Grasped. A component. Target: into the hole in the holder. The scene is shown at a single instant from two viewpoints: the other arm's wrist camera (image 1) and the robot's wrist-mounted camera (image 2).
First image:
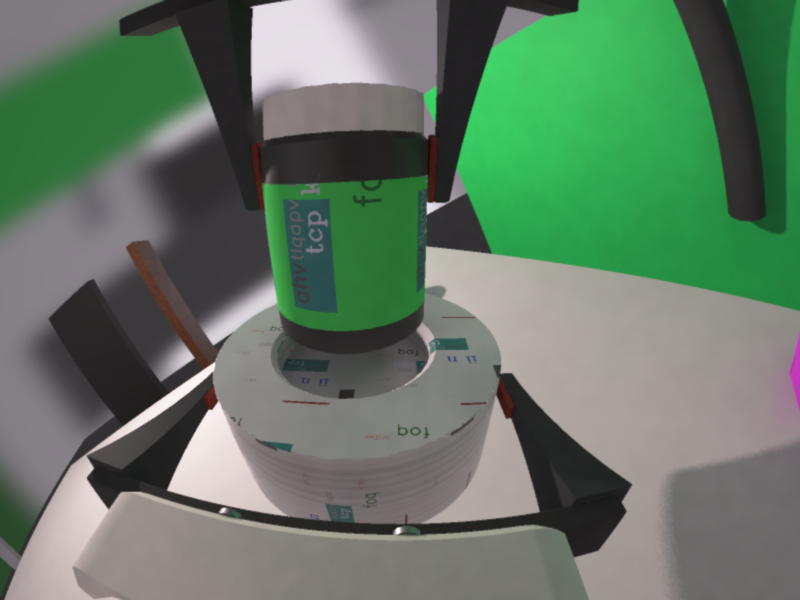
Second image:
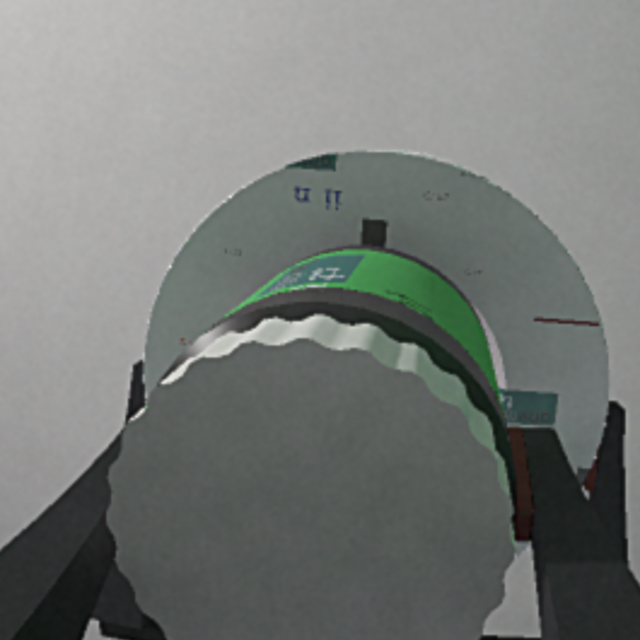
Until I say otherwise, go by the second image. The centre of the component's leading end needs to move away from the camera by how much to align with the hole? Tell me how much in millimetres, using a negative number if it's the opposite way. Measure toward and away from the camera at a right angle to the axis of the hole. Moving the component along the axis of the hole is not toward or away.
+6
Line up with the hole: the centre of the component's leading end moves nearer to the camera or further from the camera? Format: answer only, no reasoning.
further
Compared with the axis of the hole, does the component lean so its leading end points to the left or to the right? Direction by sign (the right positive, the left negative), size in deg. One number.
0
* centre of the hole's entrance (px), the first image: [352, 342]
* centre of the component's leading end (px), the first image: [352, 316]
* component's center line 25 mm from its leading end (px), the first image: [348, 249]
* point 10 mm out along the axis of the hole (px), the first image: [350, 318]
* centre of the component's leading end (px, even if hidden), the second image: [363, 370]
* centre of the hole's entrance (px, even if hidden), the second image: [366, 391]
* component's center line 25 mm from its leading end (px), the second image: [350, 409]
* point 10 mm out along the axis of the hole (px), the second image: [362, 406]
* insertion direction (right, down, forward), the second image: [0.01, -0.13, 0.99]
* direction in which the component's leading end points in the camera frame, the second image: [0.01, -0.13, 0.99]
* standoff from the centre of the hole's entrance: 7 mm
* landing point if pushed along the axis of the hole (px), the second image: [367, 361]
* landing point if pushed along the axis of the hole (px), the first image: [353, 333]
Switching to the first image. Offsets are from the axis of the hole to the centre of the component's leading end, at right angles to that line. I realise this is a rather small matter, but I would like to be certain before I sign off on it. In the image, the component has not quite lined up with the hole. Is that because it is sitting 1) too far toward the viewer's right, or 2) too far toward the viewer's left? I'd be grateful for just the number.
1
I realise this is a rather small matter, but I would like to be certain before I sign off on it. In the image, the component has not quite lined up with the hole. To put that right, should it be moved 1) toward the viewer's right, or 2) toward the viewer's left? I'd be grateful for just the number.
2
